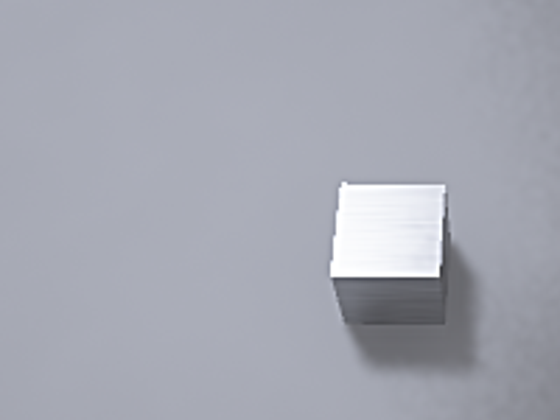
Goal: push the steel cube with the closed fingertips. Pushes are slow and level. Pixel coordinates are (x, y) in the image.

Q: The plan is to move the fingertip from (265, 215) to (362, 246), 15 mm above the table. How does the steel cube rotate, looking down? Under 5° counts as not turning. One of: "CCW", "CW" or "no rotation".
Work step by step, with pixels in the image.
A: In the image, it goes mostly right.
The center of mass is at (394, 255).
The push's line passes through the center of mass.
Pushing right, through the center of mass, slides it with almost no turn.
Answer: no rotation
